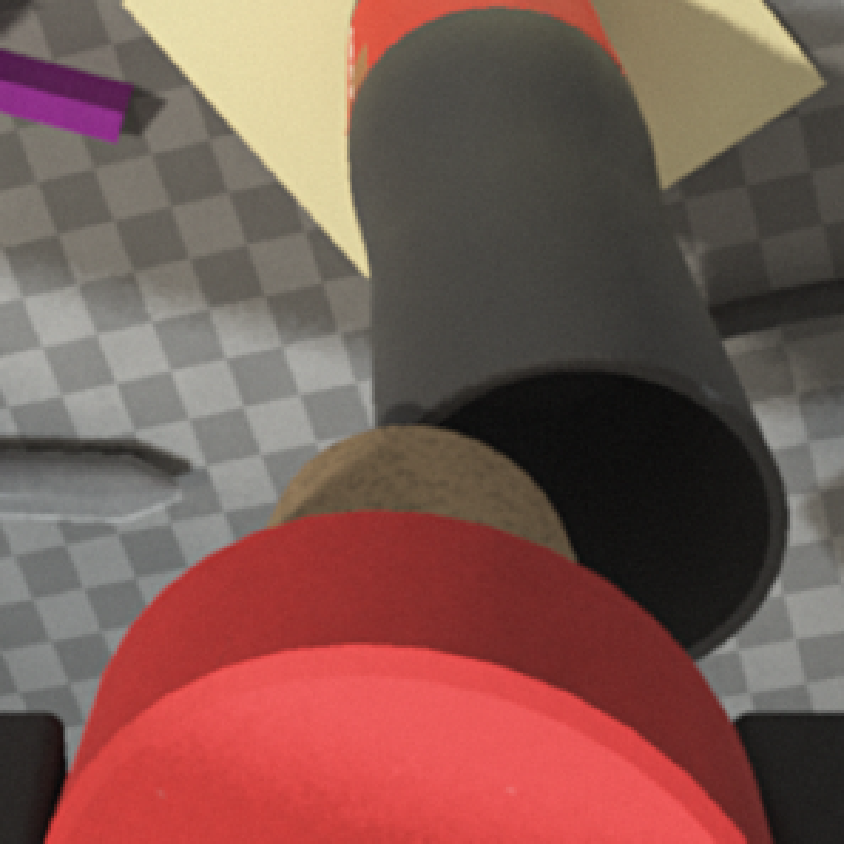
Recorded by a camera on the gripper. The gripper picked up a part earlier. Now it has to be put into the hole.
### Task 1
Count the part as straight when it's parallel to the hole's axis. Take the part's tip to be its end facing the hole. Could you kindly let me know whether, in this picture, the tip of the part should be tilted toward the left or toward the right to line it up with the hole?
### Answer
The tip should be tilted toward the left.
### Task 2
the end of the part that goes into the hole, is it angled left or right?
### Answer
right
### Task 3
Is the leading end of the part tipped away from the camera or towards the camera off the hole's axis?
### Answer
Away
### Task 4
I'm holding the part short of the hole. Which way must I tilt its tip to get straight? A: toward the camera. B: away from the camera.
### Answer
A
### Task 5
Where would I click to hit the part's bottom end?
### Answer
(417, 567)
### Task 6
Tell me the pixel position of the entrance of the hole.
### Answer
(580, 528)
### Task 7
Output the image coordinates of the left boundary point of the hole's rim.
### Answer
(395, 544)
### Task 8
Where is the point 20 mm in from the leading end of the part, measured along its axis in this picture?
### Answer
(411, 778)
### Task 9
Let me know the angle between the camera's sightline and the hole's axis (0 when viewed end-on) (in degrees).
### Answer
46°
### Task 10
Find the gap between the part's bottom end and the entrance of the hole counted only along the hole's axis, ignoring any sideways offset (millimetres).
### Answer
4.7 mm
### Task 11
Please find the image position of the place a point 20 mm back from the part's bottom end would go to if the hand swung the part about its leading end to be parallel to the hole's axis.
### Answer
(433, 809)
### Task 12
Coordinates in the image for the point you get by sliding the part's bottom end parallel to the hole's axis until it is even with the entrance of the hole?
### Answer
(415, 522)
